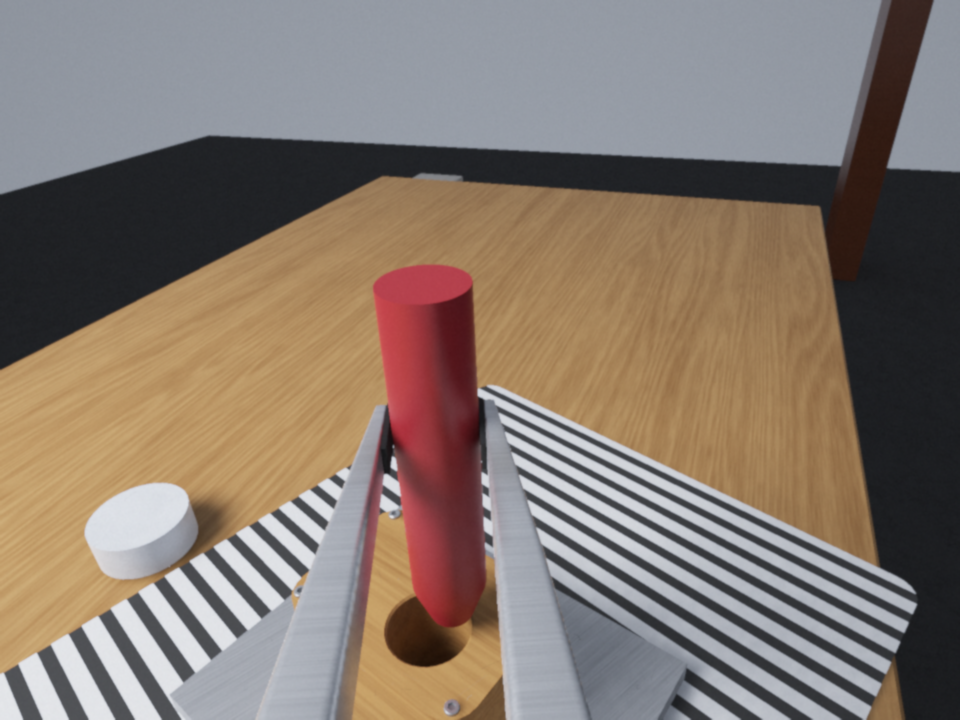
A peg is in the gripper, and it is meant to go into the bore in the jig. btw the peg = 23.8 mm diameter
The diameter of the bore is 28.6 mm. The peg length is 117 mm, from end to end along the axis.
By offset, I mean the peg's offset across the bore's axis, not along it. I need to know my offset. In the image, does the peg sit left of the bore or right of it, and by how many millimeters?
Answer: Right of it, 8.2 mm
